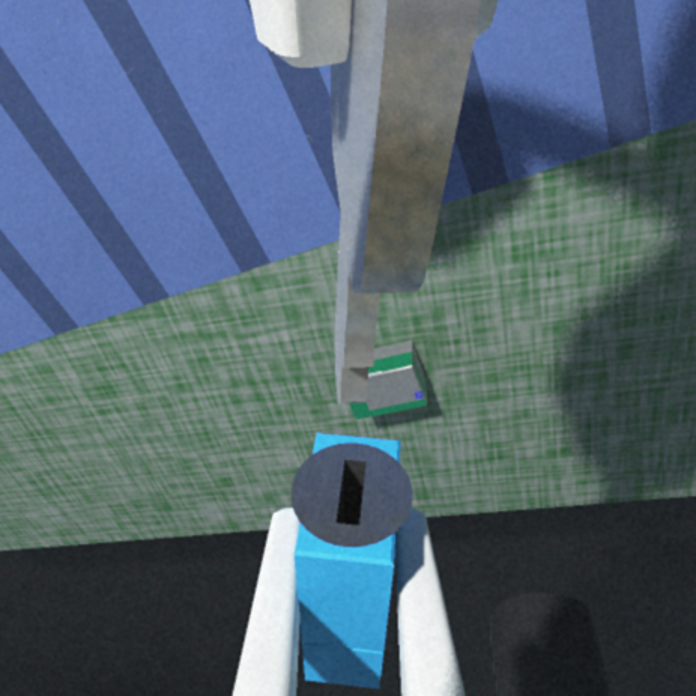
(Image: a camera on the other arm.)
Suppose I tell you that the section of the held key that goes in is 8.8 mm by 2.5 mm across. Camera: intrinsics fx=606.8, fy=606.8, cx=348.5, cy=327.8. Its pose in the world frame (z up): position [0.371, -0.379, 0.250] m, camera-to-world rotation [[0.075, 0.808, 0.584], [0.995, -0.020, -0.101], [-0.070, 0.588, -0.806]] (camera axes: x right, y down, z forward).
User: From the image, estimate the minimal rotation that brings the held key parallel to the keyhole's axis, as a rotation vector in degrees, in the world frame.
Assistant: [-1, -9, 3]

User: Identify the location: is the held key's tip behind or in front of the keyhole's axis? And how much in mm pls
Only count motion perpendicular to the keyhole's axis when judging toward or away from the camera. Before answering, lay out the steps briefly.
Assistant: Tip at (349, 392), keyhole at (351, 491)
Gap along the axis ≈ 18.9 mm
Pushed straight in, it lands at (347, 500)
Its miss has a component of 9.4 px toward the viewer
Scale that way ≈ 7.15 px/mm
Offset = 9.4 / 7.15 = 1.3 mm
Answer: In front, 1.3 mm

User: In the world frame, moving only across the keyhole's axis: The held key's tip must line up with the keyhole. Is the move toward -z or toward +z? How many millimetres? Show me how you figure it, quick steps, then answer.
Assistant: Move to the right ≈ 0.5 mm, along [0.09, 0.99, -0.05]
Move away from the viewer ≈ 1.3 mm, along [-0.08, -0.04, -1.00]
z: 0.5 × -0.05 + 1.3 × -1.0 = -1.3 mm
Answer: -z, 1.3 mm

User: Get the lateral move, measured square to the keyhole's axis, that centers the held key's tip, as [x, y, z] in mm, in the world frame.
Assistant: [-0.1, 0.4, -1.3]

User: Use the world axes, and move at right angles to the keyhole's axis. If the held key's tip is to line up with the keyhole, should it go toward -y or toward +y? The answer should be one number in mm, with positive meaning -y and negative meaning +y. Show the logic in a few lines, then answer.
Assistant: Move to the right ≈ 0.5 mm, along [0.09, 0.99, -0.05]
Move away from the viewer ≈ 1.3 mm, along [-0.08, -0.04, -1.00]
y: 0.5 × 0.99 + 1.3 × -0.04 = 0.4 mm
Answer: -0.4

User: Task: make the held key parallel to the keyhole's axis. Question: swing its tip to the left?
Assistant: No

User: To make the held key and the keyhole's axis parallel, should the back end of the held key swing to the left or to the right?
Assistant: Left

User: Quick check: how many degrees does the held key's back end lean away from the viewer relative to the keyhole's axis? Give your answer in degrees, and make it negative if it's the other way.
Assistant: -9

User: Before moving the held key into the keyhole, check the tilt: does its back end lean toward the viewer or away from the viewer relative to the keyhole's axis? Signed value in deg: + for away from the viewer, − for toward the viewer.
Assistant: -9

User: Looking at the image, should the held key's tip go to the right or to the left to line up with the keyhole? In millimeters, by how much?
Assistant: Right, 0.5 mm

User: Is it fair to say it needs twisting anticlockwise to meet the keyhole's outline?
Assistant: No
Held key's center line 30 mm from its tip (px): (373, 116)
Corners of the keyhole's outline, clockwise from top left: (344, 459), (366, 461), (359, 525), (335, 523)
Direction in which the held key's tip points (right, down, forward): [-0.05, 0.65, 0.76]
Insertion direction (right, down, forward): [-0.01, 0.76, 0.65]
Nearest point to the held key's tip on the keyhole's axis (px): (354, 382)
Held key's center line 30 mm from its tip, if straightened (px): (354, 84)
